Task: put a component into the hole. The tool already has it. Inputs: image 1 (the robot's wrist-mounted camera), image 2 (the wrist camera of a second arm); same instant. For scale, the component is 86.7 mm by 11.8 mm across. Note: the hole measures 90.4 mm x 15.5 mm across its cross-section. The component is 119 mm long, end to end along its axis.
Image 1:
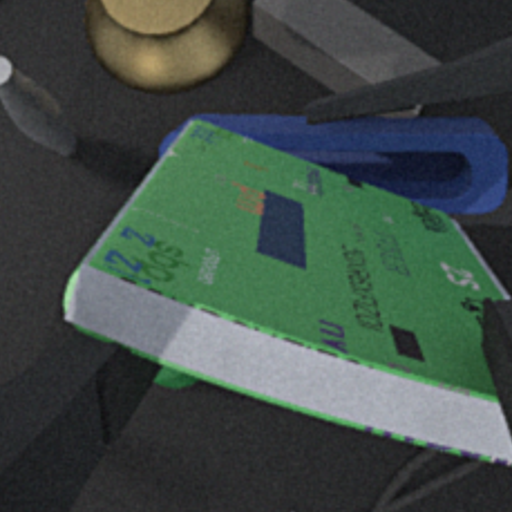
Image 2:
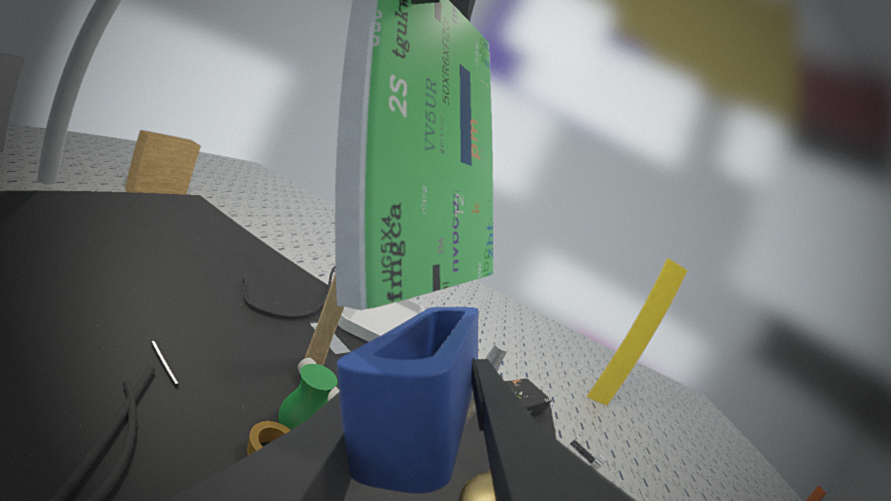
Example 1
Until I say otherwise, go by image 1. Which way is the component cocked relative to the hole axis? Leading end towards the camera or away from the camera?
away

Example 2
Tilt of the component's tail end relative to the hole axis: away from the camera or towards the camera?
towards

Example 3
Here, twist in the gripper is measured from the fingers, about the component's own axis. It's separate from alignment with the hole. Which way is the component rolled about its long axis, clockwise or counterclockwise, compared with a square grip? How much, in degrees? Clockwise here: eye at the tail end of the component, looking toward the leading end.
clockwise, 22.0 degrees

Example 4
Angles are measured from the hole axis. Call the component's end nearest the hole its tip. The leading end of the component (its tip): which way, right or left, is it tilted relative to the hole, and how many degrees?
Left, 5.6°

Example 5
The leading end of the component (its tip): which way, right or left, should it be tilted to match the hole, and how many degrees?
Right, 5.6°

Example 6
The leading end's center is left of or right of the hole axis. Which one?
left

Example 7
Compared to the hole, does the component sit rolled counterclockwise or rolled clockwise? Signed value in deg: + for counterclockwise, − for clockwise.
-22.1

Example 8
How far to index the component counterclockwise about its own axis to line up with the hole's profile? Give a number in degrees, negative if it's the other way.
22.1
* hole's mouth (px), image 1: (330, 175)
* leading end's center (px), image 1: (318, 186)
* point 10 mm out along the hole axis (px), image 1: (329, 184)
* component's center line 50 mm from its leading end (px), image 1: (325, 241)
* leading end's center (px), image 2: (436, 286)
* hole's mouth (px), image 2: (433, 325)
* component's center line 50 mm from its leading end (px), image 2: (436, 151)
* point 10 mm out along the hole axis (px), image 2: (433, 298)
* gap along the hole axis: 14.3 mm
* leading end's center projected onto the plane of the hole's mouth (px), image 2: (436, 323)
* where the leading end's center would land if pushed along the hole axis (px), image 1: (321, 173)

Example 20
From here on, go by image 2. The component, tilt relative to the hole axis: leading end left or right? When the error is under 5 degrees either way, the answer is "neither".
neither
